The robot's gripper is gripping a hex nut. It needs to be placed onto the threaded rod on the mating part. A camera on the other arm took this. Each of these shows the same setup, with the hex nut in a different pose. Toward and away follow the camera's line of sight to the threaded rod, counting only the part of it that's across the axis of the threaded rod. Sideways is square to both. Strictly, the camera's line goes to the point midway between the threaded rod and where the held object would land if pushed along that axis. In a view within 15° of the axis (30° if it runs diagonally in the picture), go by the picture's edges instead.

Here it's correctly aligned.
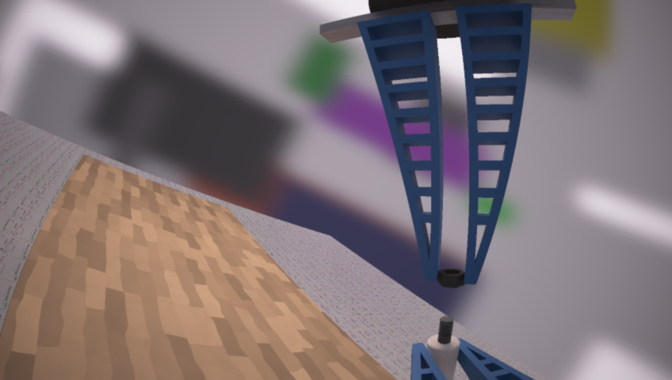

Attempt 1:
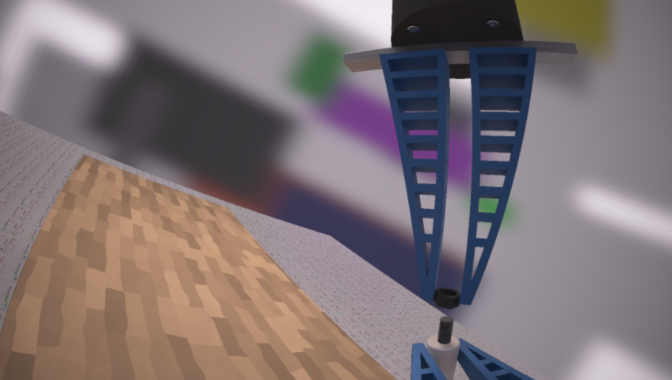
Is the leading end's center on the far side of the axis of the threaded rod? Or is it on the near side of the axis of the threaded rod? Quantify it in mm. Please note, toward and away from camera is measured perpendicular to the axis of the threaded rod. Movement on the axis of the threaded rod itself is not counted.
far side, 1 mm
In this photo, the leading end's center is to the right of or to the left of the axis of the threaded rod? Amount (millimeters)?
left, 1 mm
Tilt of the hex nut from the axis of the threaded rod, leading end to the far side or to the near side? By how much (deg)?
far side, 1°
